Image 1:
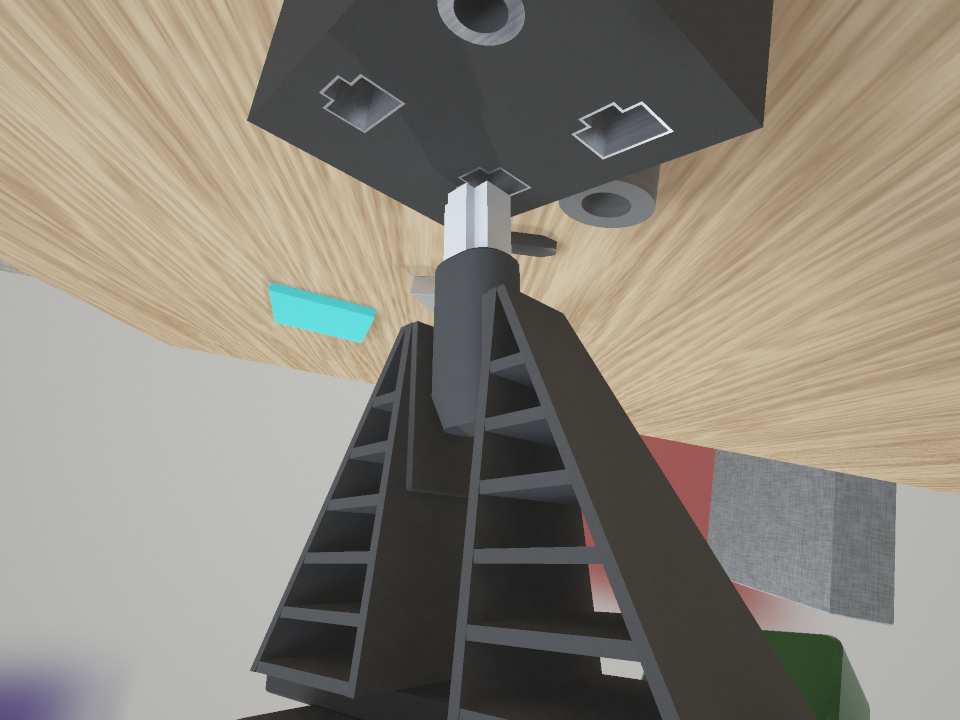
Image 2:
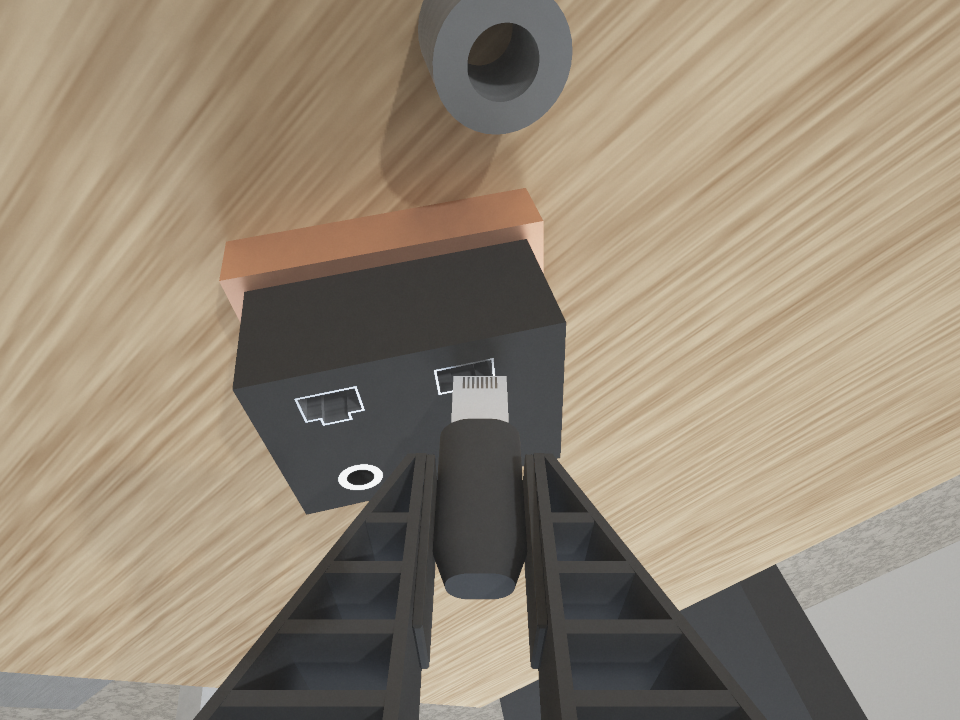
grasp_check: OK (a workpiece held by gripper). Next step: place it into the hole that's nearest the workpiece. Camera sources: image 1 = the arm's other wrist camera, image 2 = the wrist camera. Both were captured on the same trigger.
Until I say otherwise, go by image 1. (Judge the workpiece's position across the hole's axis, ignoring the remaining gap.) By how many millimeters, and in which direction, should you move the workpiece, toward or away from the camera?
1.5 mm toward the camera

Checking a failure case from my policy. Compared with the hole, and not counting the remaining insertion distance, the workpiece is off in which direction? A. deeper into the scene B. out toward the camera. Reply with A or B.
A

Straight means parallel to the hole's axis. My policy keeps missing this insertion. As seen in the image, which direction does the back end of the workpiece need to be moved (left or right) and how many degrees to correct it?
Left, 10 degrees

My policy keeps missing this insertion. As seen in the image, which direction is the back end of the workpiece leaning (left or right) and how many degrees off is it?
Right, 10 degrees

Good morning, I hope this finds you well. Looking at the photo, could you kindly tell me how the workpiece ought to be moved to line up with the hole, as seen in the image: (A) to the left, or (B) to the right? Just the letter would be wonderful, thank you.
B

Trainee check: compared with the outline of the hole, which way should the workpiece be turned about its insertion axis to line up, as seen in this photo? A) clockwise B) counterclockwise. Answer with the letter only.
B

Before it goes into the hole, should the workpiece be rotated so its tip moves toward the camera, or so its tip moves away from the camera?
It should be rotated so its tip moves toward the camera.
